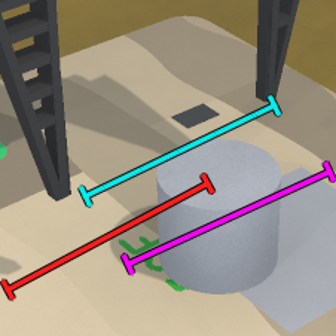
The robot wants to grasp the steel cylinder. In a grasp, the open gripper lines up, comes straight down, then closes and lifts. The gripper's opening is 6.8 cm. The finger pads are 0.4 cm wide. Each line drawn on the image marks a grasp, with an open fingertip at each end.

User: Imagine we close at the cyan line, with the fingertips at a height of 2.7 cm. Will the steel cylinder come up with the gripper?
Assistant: No.
